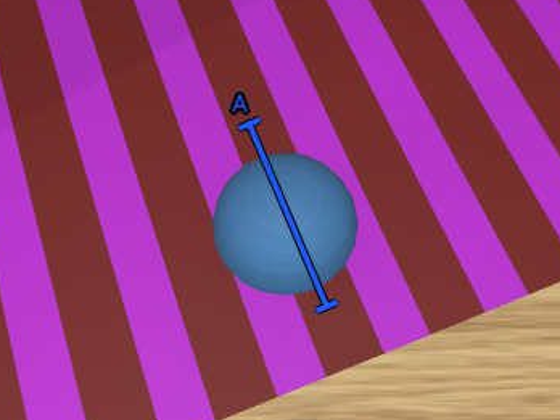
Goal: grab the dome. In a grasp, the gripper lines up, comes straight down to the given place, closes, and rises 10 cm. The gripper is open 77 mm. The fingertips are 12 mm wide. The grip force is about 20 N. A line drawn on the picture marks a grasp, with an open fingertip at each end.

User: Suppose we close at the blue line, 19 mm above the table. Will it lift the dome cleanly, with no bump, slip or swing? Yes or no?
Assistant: No
